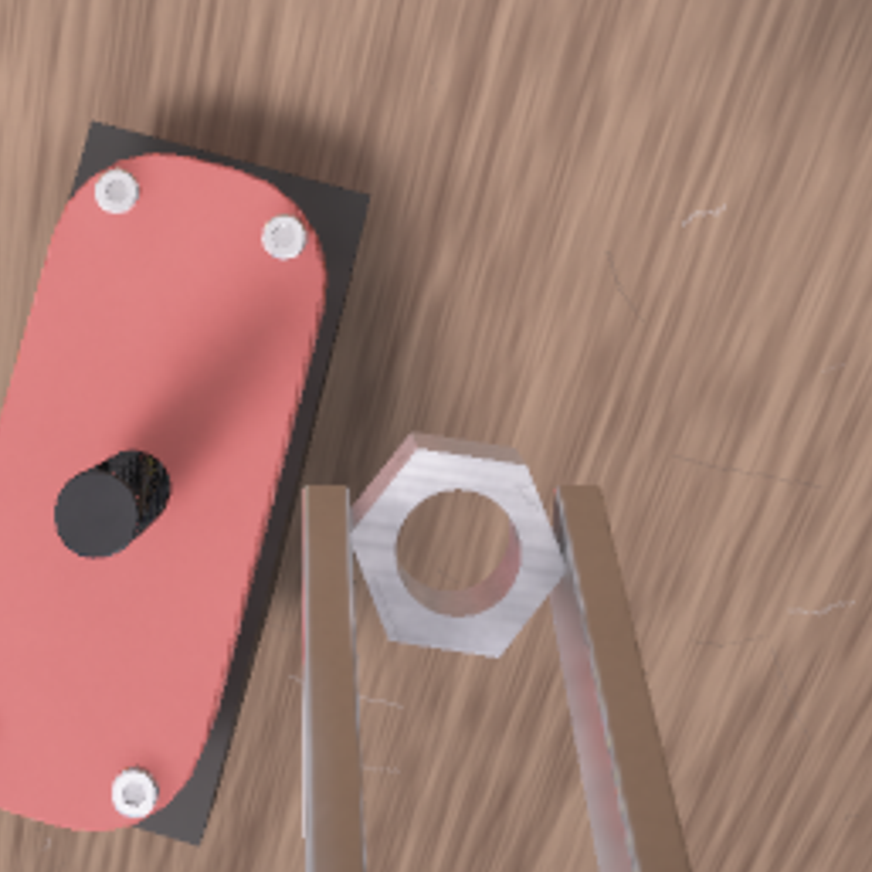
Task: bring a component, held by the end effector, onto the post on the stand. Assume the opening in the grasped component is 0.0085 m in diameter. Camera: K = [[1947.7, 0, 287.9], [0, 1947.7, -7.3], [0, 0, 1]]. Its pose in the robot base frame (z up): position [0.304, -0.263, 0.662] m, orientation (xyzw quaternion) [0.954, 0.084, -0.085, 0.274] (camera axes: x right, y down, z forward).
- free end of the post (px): [96, 514]
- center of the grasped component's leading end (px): [449, 529]
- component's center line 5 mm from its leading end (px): [455, 546]
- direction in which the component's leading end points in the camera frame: [0.00, 0.05, 1.00]
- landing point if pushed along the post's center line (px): [436, 484]
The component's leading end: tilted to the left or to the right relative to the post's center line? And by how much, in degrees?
3° left
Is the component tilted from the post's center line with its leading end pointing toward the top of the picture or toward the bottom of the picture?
up
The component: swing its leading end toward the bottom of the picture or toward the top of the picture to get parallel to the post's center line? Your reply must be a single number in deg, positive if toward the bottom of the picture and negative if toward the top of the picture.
7
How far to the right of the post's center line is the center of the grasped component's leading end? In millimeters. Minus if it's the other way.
30.3
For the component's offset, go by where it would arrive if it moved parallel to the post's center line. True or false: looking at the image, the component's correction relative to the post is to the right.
False
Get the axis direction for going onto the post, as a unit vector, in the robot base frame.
[-0.03, -0.66, -0.75]
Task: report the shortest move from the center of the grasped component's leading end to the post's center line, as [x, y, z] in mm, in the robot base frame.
[-28.9, -6.4, 7.0]
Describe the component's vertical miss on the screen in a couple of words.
Too far up
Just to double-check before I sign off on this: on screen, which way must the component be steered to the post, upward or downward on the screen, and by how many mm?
Downward, 2.7 mm
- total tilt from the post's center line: 7°
